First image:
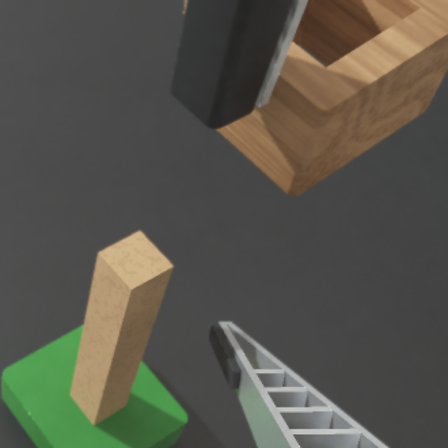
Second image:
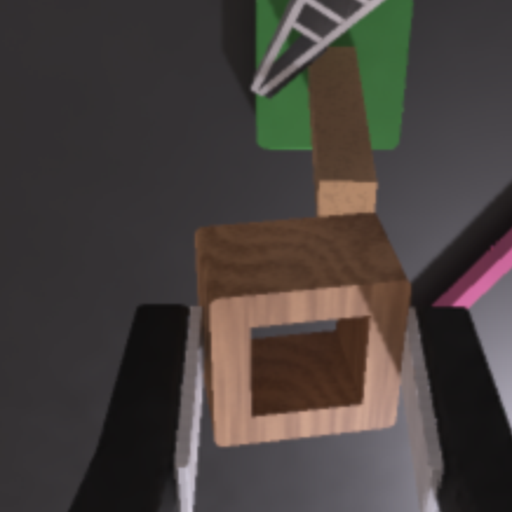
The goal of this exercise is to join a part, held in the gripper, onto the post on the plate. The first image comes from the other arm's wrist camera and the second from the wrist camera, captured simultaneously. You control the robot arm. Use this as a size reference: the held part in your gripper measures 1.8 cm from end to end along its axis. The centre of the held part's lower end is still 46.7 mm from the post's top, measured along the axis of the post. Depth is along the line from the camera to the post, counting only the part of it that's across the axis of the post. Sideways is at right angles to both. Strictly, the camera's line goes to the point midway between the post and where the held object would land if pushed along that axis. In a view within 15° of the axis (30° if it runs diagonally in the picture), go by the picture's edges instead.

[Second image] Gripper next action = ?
Swing the part's back end 9.8° left, pivoting on its leading end. Shift the part 12 mm right and 14 mm away from the camera. Then push it straight on.
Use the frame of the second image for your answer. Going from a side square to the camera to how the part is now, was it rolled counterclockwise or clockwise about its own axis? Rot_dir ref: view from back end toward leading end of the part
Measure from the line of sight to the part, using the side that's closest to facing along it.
clockwise
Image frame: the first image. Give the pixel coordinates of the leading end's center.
[297, 99]
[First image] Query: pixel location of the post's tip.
[135, 259]
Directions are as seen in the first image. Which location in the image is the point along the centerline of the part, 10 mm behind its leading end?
[312, 50]
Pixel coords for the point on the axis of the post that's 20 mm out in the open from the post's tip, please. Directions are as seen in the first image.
[153, 195]
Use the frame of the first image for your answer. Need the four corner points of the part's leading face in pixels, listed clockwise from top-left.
[171, 89], [301, 11], [429, 108], [292, 200]
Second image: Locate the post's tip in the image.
[346, 206]
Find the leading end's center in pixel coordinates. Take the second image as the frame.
[285, 293]
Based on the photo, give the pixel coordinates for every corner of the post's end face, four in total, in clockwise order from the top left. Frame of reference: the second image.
[319, 181], [376, 181], [372, 230], [317, 230]
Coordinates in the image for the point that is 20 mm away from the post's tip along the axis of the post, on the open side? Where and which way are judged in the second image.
[352, 262]
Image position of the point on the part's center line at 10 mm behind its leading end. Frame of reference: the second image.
[297, 332]
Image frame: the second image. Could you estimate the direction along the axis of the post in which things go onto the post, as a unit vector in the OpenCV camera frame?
[0.01, -0.63, 0.77]
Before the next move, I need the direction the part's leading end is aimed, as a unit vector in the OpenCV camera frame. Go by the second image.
[-0.16, -0.62, 0.77]
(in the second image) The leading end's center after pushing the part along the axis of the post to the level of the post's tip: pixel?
[283, 150]
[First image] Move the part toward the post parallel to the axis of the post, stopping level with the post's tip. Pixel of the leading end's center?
[220, 274]
